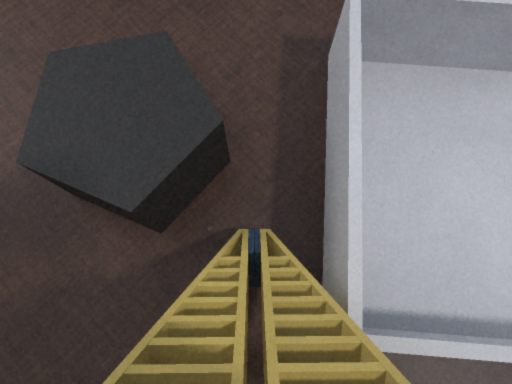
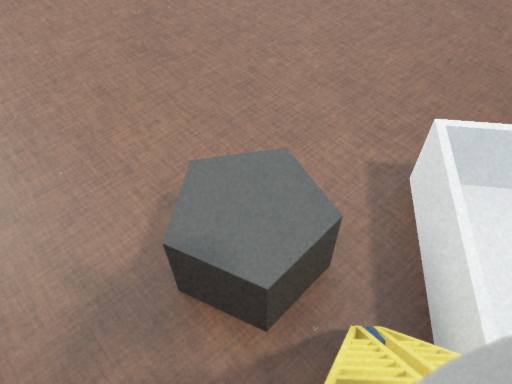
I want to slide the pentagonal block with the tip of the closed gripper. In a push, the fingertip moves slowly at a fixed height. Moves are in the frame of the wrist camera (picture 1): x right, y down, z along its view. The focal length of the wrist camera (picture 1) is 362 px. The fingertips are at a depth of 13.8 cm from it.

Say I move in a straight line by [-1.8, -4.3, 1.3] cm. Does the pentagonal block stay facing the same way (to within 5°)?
No.

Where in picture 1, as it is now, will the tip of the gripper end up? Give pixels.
[210, 137]

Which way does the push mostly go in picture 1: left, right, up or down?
up
